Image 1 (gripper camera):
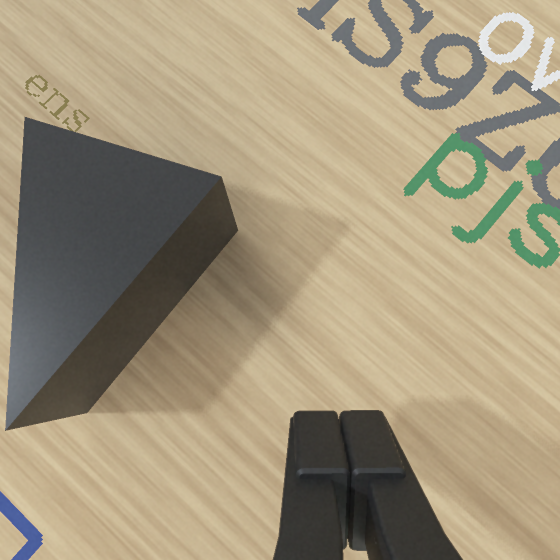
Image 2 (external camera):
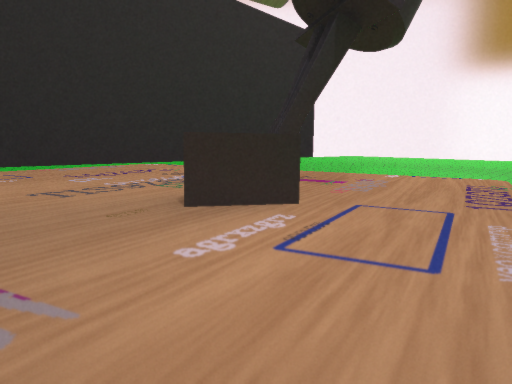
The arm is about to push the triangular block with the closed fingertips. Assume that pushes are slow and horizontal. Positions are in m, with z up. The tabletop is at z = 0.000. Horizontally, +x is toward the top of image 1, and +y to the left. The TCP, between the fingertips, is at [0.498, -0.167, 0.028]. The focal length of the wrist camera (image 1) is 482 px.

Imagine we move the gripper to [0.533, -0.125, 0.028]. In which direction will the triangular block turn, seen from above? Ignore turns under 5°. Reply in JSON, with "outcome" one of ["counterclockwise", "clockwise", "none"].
{"outcome": "none"}

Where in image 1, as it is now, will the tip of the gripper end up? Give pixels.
[113, 254]
